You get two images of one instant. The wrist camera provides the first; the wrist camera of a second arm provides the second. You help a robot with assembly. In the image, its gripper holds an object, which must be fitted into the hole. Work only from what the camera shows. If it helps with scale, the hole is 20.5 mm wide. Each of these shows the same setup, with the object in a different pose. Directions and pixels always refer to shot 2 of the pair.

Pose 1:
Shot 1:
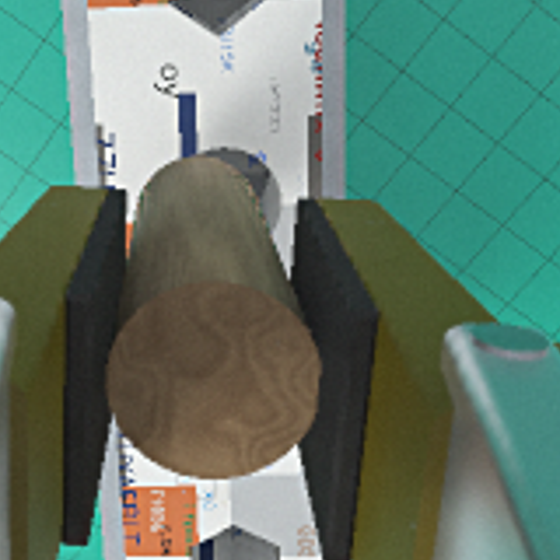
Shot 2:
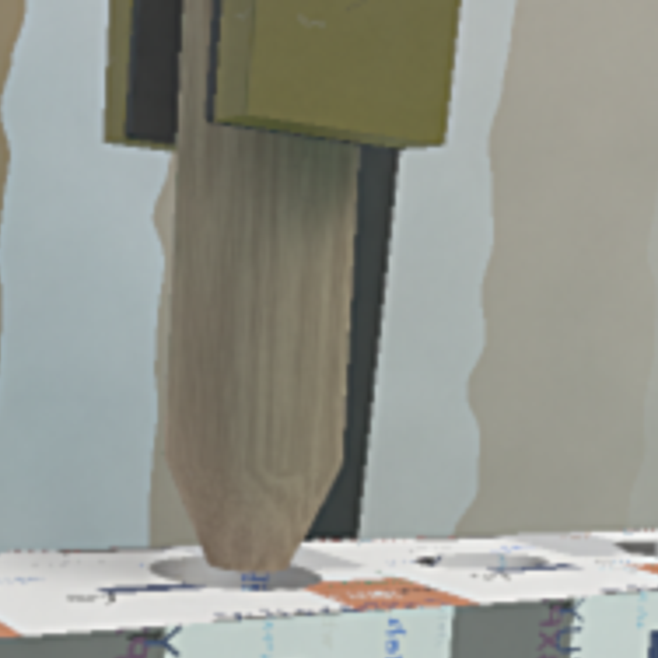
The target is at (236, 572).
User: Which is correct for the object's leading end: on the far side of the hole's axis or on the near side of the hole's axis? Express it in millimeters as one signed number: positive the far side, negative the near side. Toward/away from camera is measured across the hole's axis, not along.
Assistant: -5.1
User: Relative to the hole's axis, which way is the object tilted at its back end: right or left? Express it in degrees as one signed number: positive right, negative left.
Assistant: -1
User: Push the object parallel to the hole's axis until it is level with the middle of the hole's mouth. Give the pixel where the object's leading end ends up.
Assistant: (246, 581)

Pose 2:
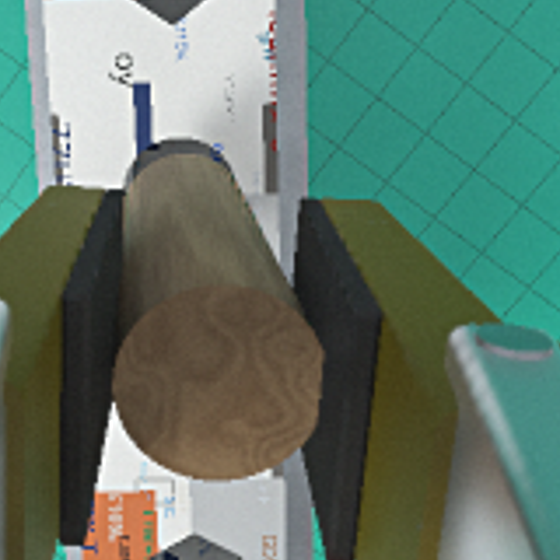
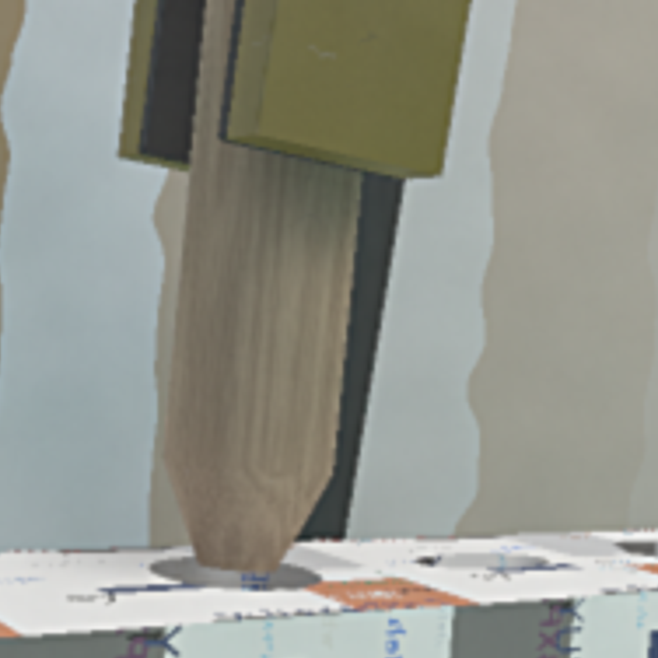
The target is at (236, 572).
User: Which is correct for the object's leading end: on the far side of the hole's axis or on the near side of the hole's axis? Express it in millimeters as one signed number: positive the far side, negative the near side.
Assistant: 0.1
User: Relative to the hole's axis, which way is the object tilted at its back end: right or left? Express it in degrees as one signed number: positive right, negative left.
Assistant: 2
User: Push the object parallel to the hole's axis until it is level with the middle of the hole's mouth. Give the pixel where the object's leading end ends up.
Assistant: (236, 572)

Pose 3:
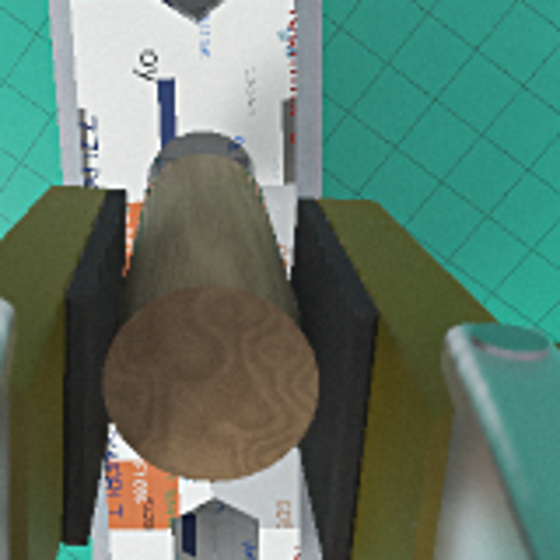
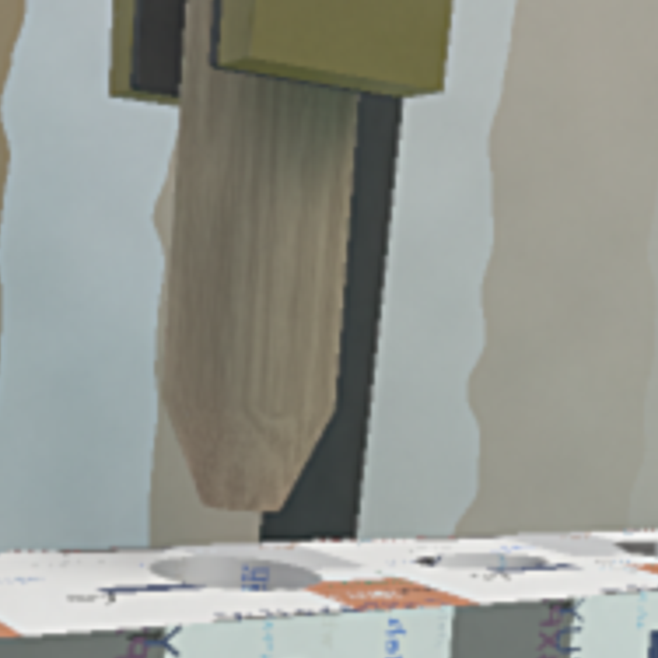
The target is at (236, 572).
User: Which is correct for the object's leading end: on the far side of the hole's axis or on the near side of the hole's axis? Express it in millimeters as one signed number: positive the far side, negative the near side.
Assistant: 0.0
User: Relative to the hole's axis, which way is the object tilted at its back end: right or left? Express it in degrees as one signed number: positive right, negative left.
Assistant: 0
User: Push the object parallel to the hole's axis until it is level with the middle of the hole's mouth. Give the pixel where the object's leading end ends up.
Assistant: (236, 572)

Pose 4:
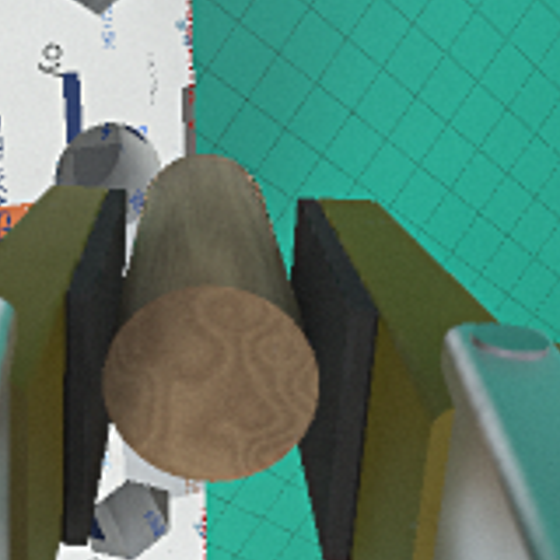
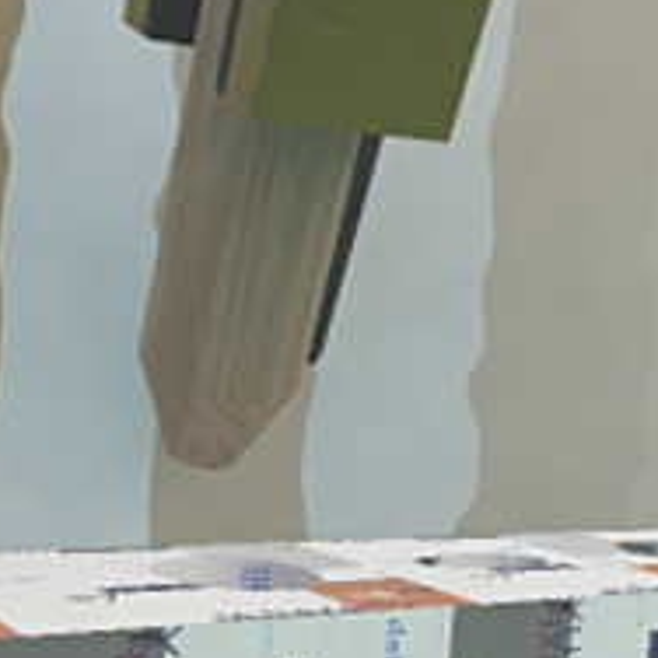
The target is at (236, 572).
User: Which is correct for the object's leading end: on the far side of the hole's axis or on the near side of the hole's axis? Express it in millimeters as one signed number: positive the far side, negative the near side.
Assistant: 12.6
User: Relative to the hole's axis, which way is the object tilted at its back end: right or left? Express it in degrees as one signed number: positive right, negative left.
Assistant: 8
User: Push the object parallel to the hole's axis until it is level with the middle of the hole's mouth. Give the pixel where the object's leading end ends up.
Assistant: (194, 551)

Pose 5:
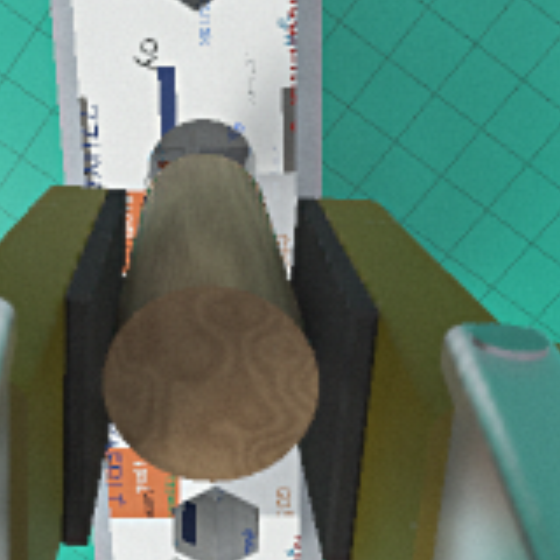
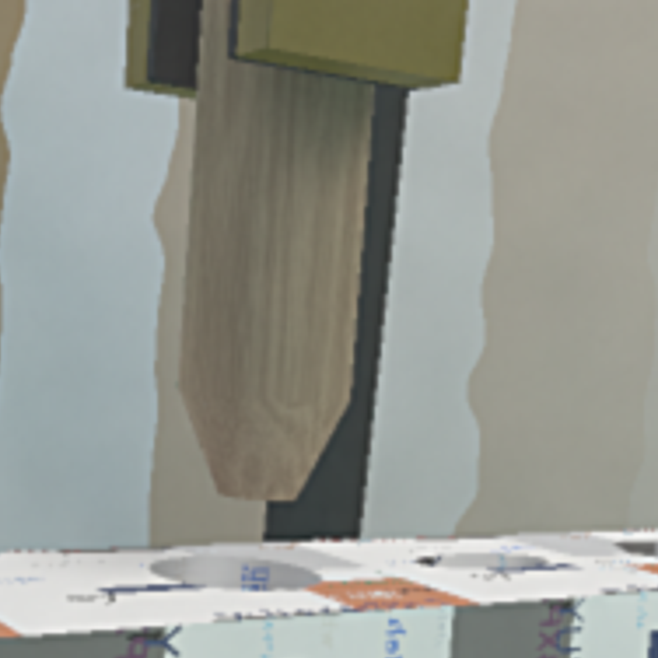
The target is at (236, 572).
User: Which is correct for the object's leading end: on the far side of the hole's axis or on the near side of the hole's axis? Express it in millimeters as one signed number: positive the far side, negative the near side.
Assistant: 0.9
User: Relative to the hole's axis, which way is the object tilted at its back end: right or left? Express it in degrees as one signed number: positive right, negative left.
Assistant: 0
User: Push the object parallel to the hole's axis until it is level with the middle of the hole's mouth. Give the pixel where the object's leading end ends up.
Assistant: (251, 572)
